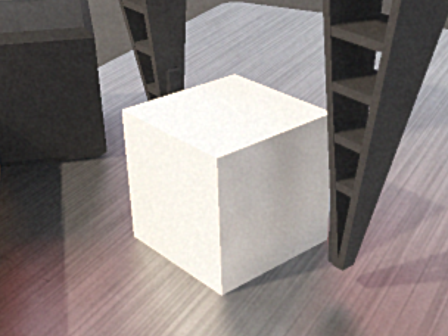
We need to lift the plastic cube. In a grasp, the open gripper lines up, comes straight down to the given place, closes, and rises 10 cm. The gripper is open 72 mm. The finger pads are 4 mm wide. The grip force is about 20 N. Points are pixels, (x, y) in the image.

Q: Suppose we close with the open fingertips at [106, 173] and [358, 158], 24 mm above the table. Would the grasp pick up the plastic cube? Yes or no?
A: Yes
